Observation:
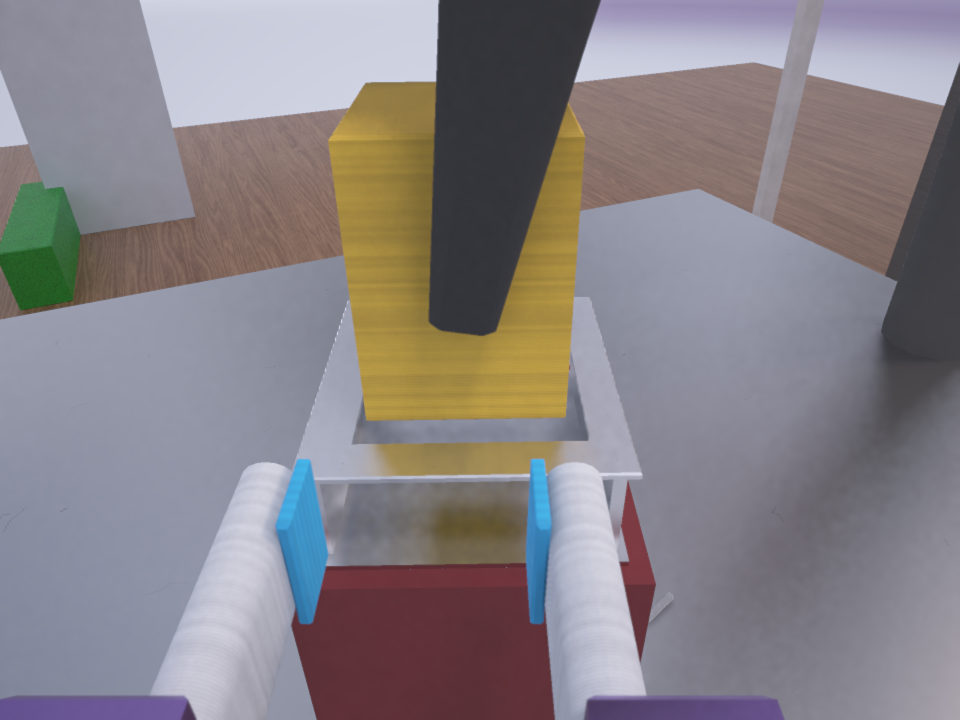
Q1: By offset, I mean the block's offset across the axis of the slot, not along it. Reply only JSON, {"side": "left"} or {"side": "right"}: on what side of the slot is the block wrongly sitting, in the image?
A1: {"side": "left"}
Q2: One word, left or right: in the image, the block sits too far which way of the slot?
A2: left
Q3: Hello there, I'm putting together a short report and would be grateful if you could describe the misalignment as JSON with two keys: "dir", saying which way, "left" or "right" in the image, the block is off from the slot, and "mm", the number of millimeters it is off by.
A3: {"dir": "left", "mm": 1.1}
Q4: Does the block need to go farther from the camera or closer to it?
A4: Closer to the camera, by 0.8 mm.
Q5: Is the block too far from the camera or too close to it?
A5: Too far from the camera, by 0.8 mm.
